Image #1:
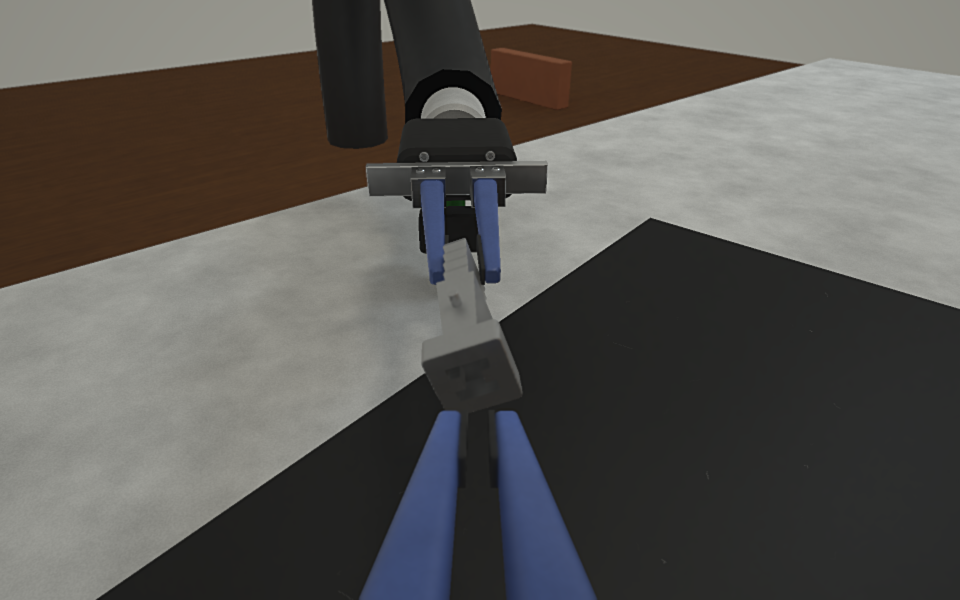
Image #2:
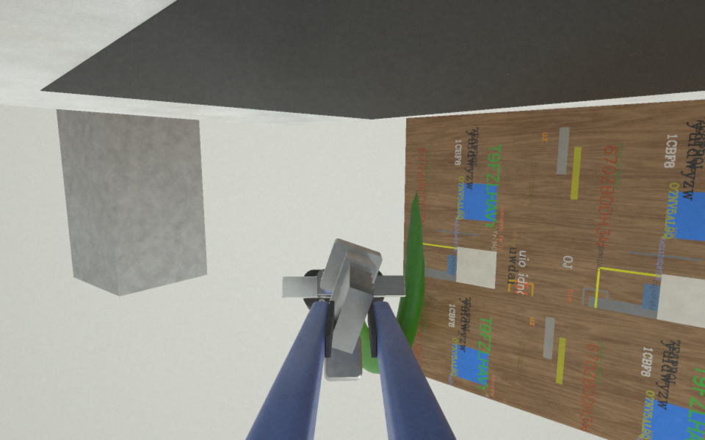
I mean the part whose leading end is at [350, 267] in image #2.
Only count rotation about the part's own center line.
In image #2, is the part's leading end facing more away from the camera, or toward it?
Away
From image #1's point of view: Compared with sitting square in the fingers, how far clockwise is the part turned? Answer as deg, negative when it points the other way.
-19
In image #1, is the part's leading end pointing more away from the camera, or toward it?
Toward
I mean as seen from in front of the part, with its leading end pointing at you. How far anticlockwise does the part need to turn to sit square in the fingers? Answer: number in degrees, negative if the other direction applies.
-19
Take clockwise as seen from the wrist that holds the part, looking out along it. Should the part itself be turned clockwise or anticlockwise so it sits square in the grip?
Anticlockwise
